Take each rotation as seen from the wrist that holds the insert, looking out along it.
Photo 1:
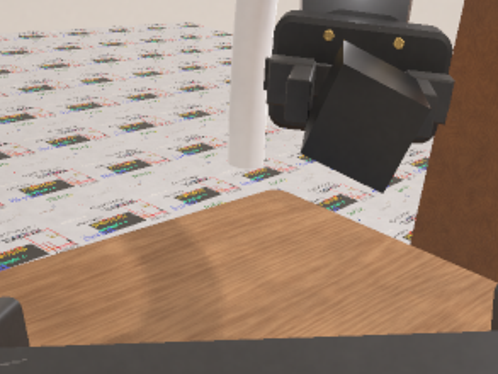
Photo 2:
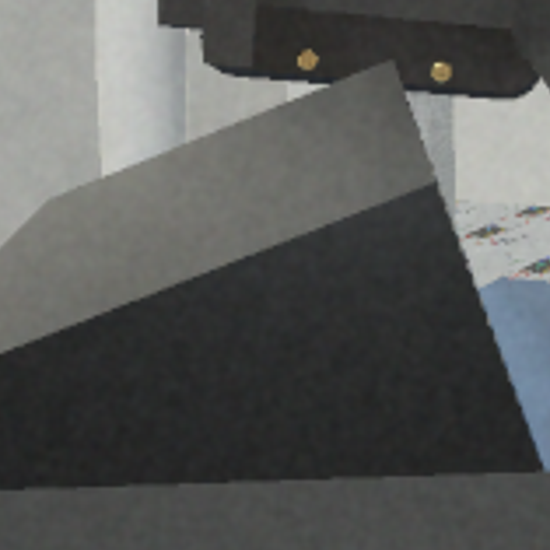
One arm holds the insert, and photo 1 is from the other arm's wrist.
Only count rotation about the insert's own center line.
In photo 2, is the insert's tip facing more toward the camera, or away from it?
Away

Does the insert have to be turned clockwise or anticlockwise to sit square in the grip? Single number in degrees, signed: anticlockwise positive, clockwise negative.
-20

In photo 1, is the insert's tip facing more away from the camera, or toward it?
Toward

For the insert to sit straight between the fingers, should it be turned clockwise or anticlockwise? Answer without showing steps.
Clockwise
